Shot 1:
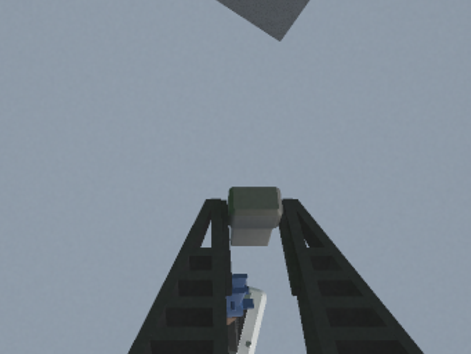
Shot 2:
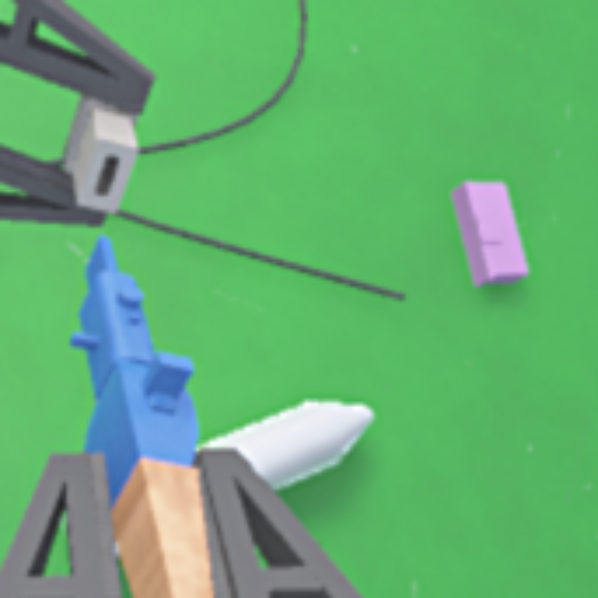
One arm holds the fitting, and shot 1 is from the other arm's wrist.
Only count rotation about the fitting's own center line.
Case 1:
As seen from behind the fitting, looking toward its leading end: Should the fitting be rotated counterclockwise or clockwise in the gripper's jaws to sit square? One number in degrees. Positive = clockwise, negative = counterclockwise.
-20.4
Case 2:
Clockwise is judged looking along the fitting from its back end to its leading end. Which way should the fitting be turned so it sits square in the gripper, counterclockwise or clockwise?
counterclockwise
